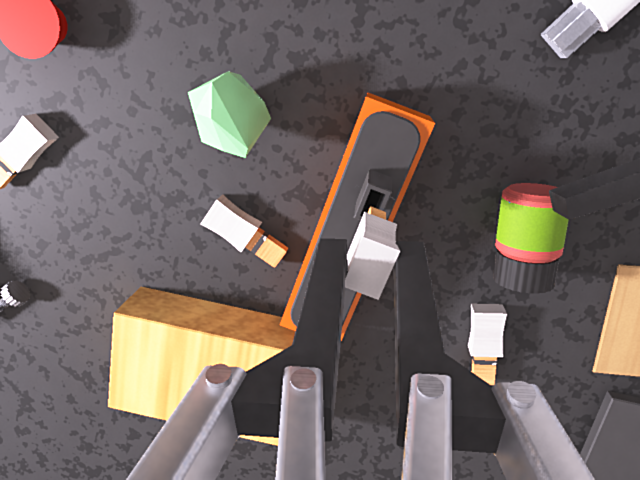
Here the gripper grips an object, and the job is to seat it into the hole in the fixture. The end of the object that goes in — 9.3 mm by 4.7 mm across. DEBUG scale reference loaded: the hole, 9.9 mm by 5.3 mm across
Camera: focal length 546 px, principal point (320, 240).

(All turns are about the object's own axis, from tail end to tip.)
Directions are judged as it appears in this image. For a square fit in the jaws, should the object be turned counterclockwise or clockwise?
counterclockwise
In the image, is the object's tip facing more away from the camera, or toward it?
away
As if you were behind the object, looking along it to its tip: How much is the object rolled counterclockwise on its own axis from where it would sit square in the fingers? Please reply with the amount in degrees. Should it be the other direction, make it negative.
-20
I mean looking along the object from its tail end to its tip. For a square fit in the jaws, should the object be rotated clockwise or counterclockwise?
counterclockwise
